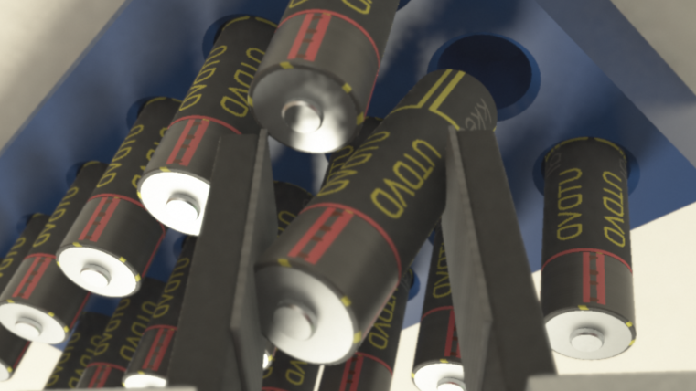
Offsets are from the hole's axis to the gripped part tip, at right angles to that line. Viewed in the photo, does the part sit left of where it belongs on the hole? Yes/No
Yes
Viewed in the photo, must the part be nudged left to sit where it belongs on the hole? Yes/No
No
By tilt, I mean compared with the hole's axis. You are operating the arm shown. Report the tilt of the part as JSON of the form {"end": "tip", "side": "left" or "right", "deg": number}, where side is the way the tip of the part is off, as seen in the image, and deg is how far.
{"end": "tip", "side": "right", "deg": 14}
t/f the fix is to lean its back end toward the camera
false
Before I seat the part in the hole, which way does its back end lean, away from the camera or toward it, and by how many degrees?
Toward the camera, by 11 degrees.
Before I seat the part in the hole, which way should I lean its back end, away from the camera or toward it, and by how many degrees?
Away from the camera, by 11 degrees.
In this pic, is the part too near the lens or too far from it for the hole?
Too near
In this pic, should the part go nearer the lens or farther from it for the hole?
Farther
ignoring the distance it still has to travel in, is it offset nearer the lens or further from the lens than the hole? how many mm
nearer the lens, 1 mm
